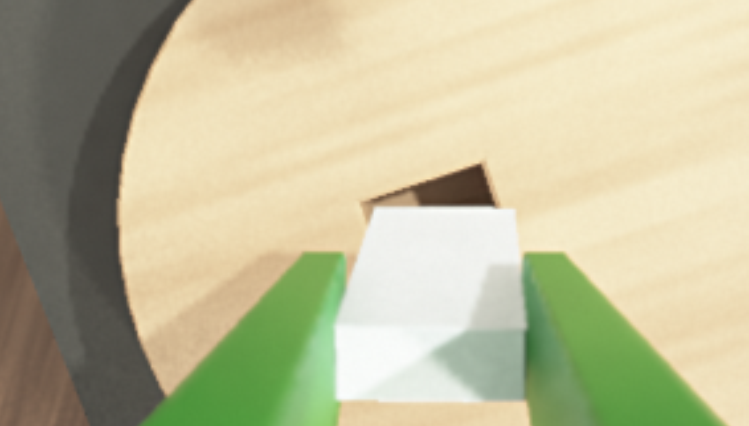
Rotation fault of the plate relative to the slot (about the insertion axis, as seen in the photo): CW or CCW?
CW
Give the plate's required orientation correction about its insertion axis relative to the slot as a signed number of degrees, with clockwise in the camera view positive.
-18°
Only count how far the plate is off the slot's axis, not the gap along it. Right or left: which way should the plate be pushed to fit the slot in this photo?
It should be pushed to the left.
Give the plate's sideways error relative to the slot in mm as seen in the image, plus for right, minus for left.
+2 mm
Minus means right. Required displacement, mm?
2 mm
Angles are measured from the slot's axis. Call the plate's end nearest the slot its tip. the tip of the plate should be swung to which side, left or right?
left
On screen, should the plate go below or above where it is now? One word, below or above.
below
